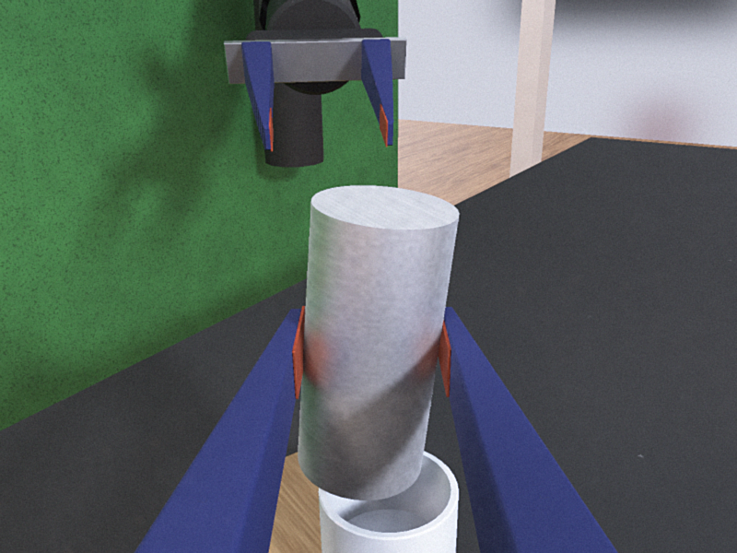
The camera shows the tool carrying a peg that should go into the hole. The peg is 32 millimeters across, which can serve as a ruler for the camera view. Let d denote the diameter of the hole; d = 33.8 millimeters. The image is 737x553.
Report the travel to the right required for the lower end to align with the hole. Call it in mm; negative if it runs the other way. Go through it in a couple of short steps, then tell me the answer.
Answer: Lower end at (359, 456), hole at (388, 486)
Gap along the axis ≈ 12.5 mm
Pushed straight in, it lands at (360, 494)
Its miss has a component of 27.4 px to the left
Scale that way ≈ 3.73 px/mm
Offset = 27.4 / 3.73 = 7.3 mm
=> +7.3

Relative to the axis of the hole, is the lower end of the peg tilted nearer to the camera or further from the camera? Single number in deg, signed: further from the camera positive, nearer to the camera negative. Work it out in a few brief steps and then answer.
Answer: If it were straight, the peg would be seen about 52° from end-on
It's seen about 52° from end-on
Its tail end leans 52 - 52 = 0°
=> 0

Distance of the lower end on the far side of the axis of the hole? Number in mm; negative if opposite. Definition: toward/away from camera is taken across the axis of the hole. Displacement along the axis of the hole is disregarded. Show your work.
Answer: Lower end at (359, 456), hole at (388, 486)
Gap along the axis ≈ 12.5 mm
Pushed straight in, it lands at (360, 494)
Its miss has a component of 8.4 px nearer to the camera
Scale that way ≈ 2.56 px/mm
Offset = 8.4 / 2.56 = 3.3 mm
=> -3.3

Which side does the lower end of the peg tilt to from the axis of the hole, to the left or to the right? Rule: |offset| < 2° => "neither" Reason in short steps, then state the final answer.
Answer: Lower end at (359, 456)
50 mm back along its center line: (377, 278)
If it were straight, that would be at (355, 276)
The difference has a component of 22.4 px to the right
At about 4.4 px/mm, that's 22.4 / 4.4 = 5.1 mm
Its tail end leans asin(5.1 / 50) = 6° that way, so its lower end points to the left
=> left

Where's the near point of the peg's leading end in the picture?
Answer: (359, 500)

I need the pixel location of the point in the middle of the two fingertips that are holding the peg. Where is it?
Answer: (371, 326)

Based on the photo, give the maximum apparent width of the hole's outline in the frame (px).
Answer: 125

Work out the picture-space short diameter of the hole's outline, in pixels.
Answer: 85

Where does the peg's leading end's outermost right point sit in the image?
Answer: (421, 460)

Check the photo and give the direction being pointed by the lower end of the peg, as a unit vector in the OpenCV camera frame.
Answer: [-0.09, 0.91, 0.39]
